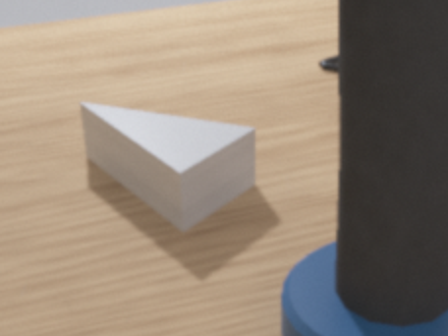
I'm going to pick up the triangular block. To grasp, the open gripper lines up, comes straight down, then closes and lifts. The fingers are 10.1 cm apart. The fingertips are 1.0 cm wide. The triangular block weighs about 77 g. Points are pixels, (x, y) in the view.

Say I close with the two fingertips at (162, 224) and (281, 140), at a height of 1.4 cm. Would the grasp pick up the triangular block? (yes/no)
yes
